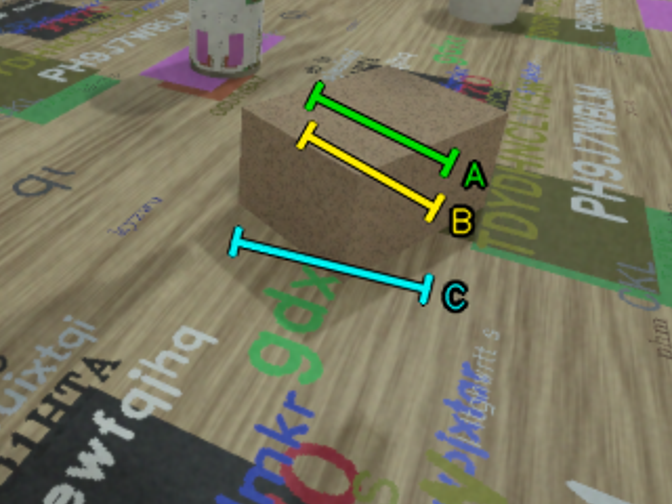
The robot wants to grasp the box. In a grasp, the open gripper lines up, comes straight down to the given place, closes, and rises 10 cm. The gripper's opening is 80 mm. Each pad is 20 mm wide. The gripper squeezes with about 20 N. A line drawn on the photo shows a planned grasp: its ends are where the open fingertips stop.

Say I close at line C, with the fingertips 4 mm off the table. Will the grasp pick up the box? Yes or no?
No
